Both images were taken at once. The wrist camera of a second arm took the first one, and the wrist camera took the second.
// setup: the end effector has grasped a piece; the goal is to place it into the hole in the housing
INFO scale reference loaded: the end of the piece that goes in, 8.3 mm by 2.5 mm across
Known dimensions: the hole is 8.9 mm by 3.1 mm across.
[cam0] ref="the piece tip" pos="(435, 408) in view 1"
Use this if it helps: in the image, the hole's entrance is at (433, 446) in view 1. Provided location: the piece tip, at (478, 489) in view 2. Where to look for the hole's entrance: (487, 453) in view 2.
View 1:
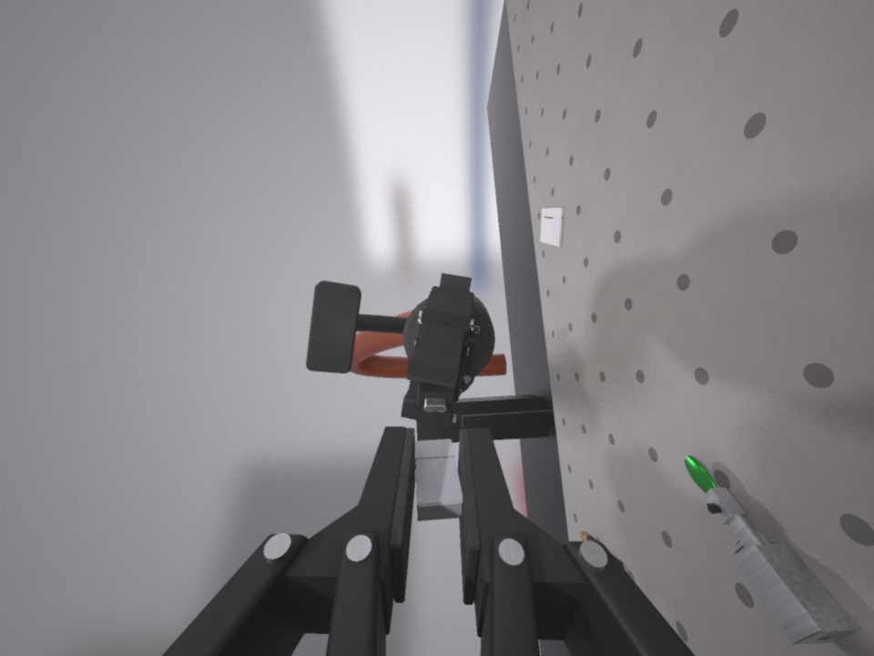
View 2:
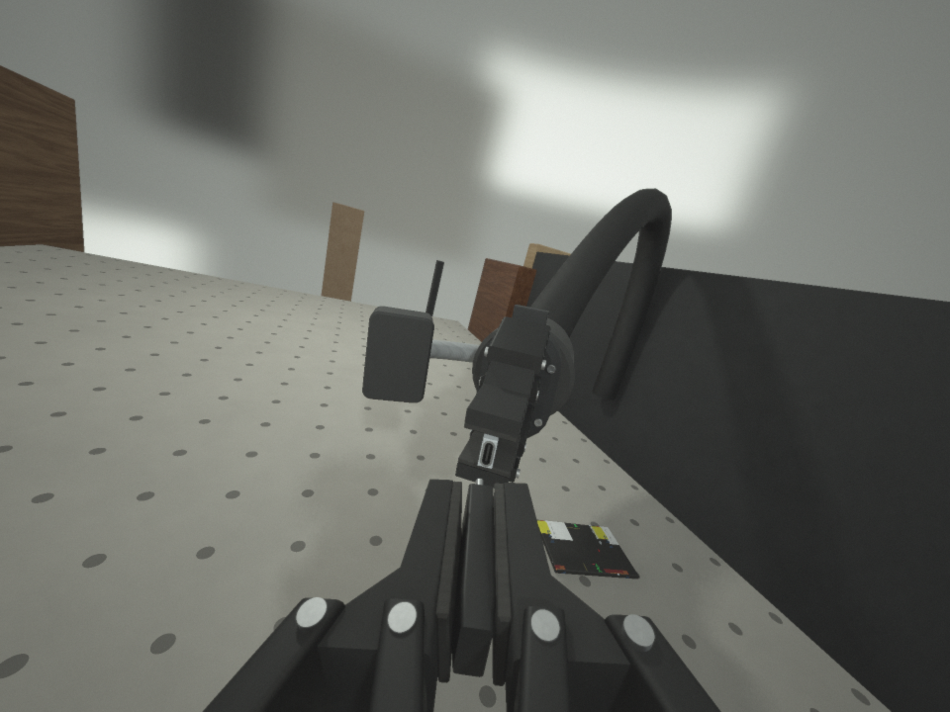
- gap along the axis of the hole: 20 mm
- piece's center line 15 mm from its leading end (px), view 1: (435, 392)
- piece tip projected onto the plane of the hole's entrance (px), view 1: (440, 444)

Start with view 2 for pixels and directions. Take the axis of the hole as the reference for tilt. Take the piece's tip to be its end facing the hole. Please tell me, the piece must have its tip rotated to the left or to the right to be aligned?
To the right.

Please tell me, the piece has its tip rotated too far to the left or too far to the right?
Too far to the left.
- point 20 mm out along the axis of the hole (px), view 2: (481, 482)
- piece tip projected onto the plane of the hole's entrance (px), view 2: (484, 459)
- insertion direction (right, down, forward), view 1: [0.09, 0.31, -0.95]

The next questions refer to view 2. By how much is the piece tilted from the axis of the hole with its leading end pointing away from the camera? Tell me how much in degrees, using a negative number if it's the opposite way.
-6

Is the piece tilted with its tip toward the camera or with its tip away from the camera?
It's tilted 6° with its tip toward the camera.

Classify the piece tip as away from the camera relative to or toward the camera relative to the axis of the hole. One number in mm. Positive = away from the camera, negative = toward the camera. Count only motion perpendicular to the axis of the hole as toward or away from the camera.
+2

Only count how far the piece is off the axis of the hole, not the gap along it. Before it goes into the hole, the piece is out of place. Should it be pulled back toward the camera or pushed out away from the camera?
Pulled back
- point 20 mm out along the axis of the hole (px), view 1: (428, 411)

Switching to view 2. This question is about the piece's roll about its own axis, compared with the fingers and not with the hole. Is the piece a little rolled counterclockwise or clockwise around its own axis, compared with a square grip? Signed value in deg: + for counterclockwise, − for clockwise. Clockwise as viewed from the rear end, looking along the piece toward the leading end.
-7

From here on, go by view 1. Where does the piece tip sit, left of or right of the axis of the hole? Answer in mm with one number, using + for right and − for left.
+2

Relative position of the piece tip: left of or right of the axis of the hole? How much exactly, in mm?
2 mm right
